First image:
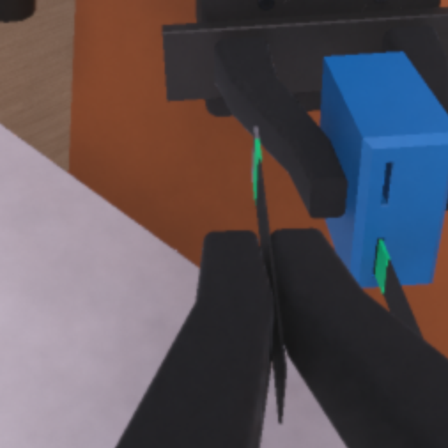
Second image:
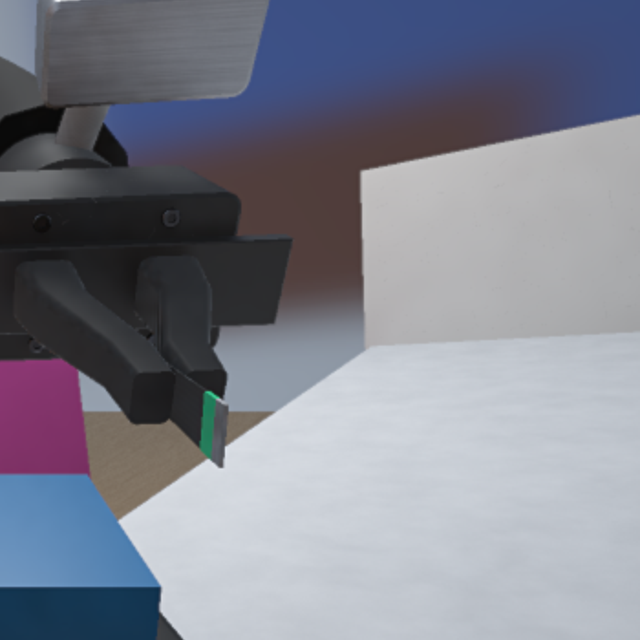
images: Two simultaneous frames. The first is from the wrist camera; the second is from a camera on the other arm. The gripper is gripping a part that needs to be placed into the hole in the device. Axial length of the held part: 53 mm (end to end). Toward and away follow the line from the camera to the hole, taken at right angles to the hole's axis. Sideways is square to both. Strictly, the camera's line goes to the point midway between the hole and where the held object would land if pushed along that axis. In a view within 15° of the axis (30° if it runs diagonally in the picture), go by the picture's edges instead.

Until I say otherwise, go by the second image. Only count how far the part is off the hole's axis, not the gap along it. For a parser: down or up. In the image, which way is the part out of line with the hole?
up

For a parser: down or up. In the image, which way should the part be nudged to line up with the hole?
down

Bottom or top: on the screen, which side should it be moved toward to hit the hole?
bottom

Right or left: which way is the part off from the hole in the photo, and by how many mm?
Right, 27.7 mm

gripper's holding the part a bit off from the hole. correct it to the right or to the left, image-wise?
to the left

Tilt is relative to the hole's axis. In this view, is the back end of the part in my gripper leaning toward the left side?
No

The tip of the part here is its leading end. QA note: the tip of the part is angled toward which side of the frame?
Left

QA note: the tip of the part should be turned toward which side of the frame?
Right
